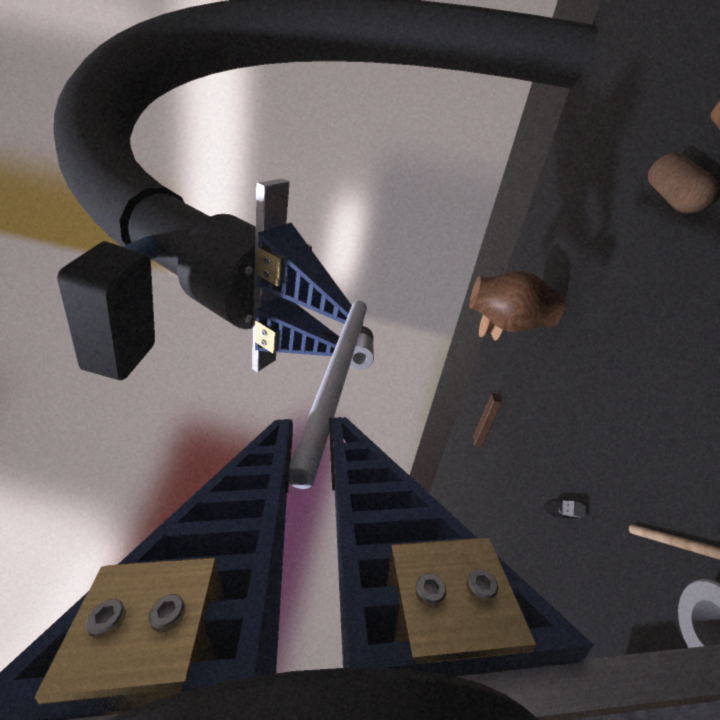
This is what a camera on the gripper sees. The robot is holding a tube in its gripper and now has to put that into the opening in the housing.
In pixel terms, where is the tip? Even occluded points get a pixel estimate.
(359, 307)
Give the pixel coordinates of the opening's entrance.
(359, 358)
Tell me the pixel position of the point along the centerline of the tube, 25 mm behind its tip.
(351, 331)
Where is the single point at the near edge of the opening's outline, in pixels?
(360, 352)
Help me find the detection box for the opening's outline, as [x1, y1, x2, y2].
[352, 352, 366, 364]
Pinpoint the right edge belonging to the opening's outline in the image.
(366, 358)
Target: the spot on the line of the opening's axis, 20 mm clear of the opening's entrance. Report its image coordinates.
(358, 381)
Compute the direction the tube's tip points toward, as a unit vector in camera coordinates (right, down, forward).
[0.14, -0.52, 0.84]
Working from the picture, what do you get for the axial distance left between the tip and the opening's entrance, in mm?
1
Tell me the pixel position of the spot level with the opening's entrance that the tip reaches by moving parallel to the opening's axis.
(359, 307)
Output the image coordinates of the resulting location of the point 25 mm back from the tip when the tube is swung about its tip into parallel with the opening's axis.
(358, 333)
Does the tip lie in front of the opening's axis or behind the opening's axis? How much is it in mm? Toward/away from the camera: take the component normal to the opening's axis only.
31 mm in front
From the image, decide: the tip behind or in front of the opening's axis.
in front
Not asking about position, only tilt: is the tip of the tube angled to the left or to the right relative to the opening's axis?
right
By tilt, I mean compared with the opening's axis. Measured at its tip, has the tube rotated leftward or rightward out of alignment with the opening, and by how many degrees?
Rightward, 7.1°
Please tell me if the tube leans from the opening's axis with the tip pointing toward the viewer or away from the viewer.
away
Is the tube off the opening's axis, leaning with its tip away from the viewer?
yes
